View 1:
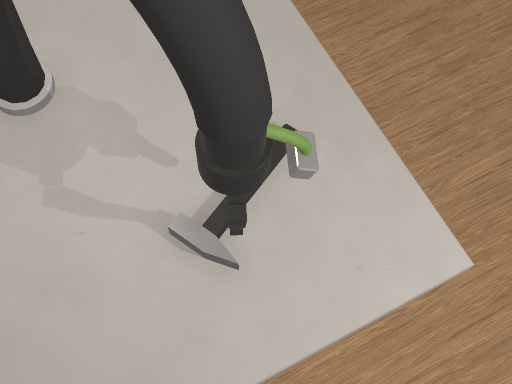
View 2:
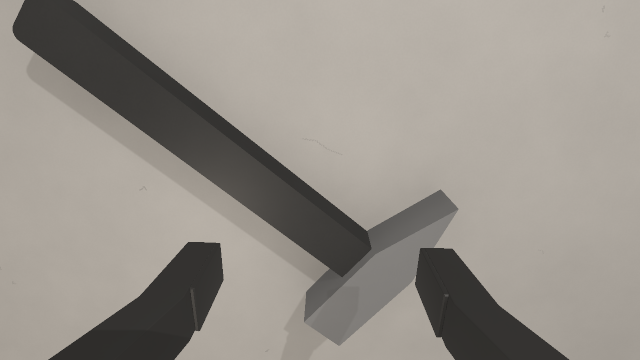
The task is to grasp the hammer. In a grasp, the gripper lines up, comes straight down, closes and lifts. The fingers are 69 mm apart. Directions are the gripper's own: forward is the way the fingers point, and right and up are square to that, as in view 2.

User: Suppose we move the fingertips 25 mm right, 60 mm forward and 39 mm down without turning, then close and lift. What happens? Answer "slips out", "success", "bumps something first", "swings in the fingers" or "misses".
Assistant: success
